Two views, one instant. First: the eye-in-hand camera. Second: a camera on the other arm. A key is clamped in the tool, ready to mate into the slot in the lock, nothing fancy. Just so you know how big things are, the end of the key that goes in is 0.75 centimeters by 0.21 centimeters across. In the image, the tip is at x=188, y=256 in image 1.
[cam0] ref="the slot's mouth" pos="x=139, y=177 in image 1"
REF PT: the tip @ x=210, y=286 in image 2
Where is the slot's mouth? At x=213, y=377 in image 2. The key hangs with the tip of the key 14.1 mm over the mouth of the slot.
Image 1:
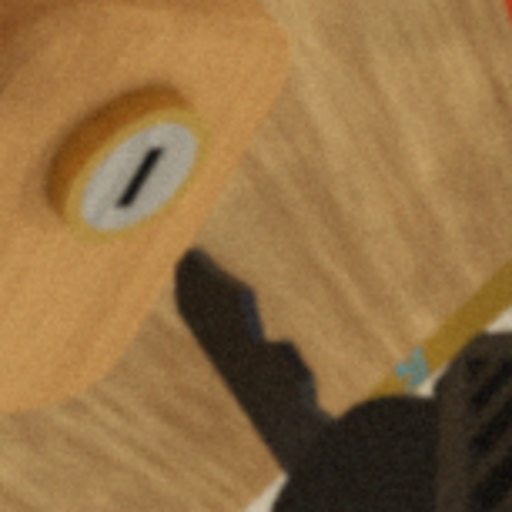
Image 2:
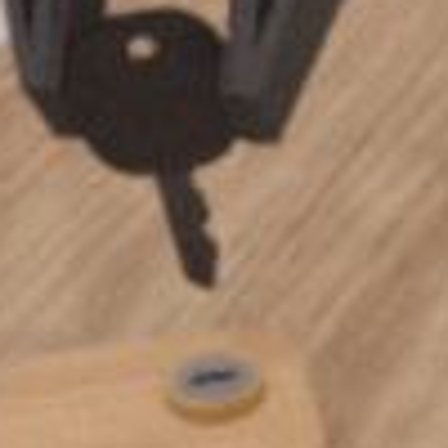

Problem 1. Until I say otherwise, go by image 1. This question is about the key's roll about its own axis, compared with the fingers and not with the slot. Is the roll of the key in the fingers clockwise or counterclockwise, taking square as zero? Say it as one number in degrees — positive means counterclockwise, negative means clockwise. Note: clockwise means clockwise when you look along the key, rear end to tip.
17
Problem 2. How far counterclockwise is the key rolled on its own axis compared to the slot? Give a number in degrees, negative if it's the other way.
-1
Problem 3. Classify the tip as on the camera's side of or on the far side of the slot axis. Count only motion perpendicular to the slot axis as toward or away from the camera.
Camera's side
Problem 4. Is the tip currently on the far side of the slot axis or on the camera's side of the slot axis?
Camera's side
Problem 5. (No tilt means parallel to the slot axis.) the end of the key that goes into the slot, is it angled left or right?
right
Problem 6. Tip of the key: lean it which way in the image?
Left
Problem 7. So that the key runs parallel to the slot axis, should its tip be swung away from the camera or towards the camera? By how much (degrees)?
2 degrees away
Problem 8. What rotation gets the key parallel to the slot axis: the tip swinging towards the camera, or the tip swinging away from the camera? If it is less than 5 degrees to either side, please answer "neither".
neither
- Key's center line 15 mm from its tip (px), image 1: x=275, y=383
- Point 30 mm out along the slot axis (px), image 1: x=323, y=390
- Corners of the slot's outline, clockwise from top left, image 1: x=149, y=146, x=166, y=146, x=130, y=207, x=112, y=208
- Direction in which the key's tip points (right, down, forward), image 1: [-0.56, -0.62, 0.55]
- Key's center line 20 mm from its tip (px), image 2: x=180, y=179
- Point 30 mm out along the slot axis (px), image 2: x=185, y=223
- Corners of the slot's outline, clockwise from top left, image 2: x=189, y=376, x=235, y=369, x=237, y=378, x=190, y=384
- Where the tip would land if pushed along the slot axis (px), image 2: x=222, y=355
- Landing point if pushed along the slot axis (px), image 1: x=105, y=159
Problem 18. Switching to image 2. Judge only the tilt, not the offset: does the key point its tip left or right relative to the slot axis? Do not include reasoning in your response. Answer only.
Right
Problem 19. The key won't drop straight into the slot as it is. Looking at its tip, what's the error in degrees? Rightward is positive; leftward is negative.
+5°
